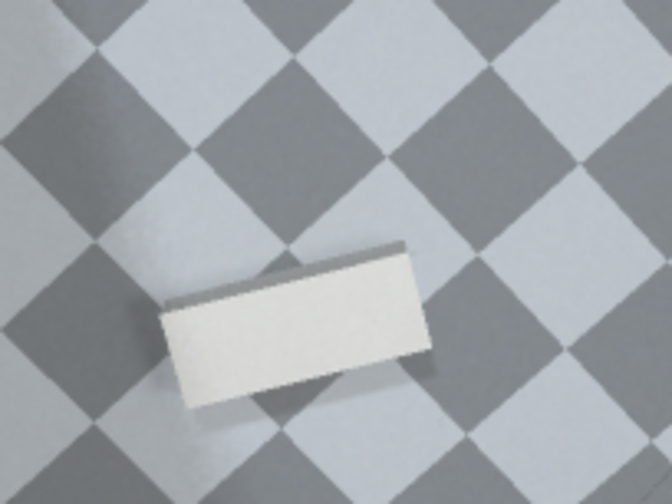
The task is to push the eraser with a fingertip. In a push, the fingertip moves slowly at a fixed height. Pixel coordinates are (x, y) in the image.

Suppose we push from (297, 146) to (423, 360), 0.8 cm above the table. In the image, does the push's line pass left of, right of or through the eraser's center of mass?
Right of it

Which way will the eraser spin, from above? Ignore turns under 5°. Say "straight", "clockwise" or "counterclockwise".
clockwise
